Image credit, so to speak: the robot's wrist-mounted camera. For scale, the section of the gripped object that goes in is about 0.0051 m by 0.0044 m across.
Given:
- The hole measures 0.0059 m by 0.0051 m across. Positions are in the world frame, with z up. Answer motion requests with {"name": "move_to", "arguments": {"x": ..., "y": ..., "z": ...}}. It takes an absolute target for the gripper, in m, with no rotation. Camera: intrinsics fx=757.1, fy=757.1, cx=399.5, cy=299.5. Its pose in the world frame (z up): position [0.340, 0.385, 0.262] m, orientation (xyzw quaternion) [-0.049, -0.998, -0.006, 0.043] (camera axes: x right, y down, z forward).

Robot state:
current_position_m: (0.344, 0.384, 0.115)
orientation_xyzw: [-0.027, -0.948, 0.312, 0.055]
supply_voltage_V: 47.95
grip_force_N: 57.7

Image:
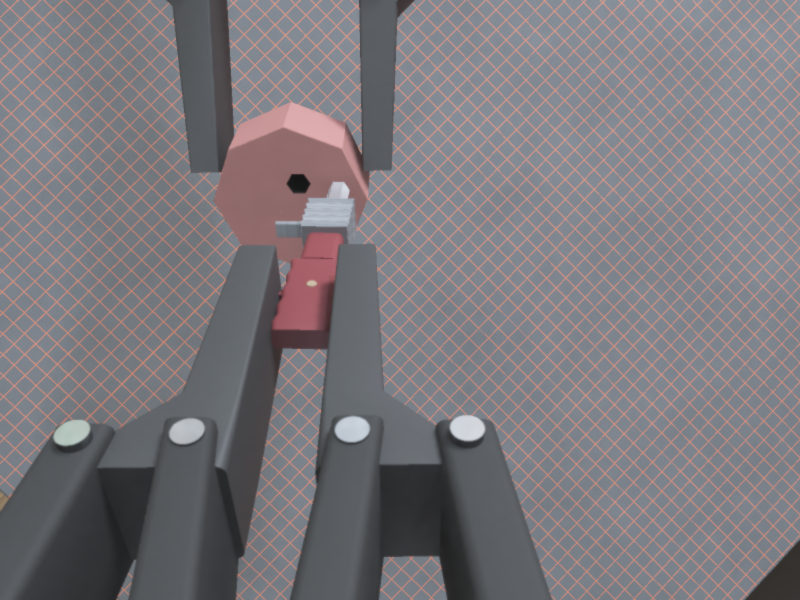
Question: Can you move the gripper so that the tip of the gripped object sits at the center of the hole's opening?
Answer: {"name": "move_to", "arguments": {"x": 0.354, "y": 0.382, "z": 0.114}}
